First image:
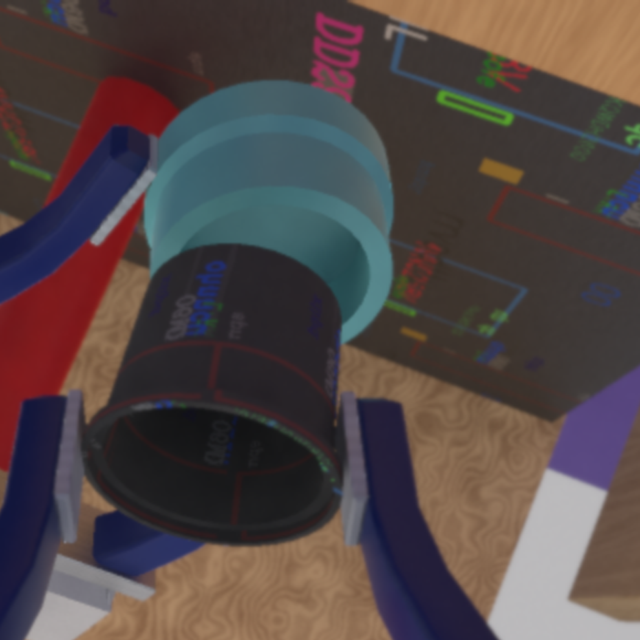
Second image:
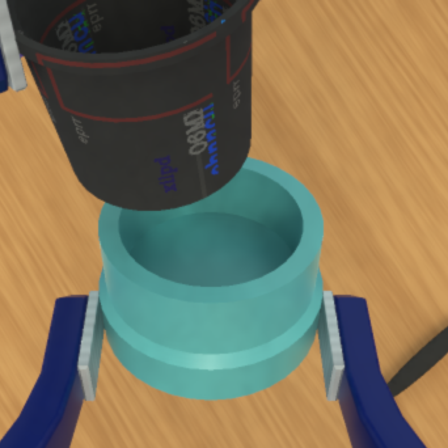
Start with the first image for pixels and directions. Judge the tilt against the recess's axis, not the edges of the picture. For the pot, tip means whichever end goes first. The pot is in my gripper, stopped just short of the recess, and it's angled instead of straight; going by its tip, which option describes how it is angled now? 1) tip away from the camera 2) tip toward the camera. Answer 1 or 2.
2

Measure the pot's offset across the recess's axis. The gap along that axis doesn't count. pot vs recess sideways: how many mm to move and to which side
4.1 mm, right

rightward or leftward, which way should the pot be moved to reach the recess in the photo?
rightward

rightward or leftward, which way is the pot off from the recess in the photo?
leftward

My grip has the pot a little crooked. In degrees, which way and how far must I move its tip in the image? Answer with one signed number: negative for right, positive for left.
9°

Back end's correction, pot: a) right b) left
a

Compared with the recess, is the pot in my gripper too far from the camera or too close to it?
It's too close to the camera.

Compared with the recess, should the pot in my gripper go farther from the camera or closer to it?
It should go farther from the camera.
